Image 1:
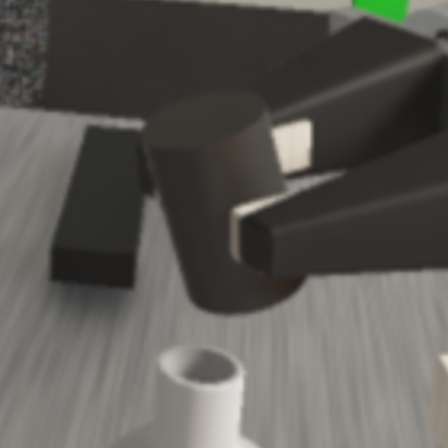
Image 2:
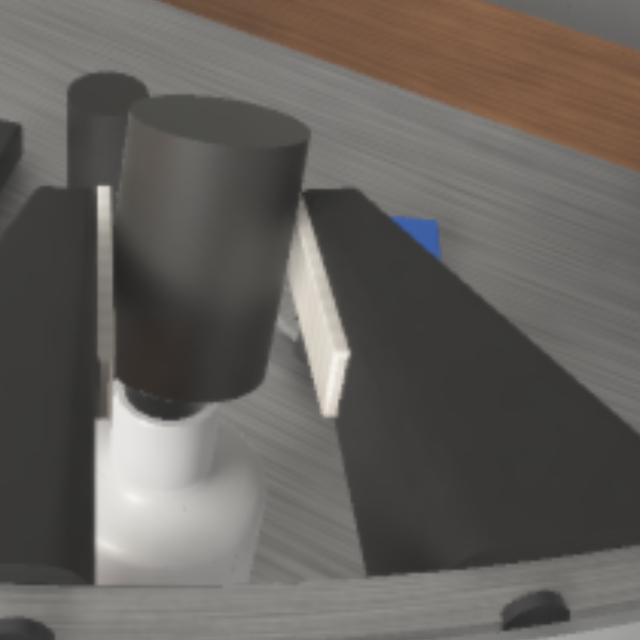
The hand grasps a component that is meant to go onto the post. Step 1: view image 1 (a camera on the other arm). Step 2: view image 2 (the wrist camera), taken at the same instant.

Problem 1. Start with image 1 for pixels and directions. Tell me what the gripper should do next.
Tilt the component's top 18 deg to the right and 7 deg further from the camera, pivoting on its leading end. Shift the component 0.6 cm to the left and 0.5 cm nearer to the camera. Then push it straight on.
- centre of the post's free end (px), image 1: [200, 365]
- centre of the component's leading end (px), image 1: [247, 281]
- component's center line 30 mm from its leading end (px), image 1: [203, 121]
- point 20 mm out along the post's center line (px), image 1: [210, 255]
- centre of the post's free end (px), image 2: [168, 387]
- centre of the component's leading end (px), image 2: [181, 361]
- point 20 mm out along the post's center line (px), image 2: [178, 278]
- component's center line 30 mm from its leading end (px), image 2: [219, 124]
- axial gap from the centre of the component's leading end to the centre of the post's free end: 1.4 cm
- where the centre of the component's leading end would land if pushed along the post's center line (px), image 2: [173, 433]
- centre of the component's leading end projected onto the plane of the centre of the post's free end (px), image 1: [239, 355]

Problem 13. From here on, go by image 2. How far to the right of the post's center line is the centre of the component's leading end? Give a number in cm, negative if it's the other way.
0.1

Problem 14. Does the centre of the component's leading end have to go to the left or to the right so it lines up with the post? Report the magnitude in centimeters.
left, 0.1 cm
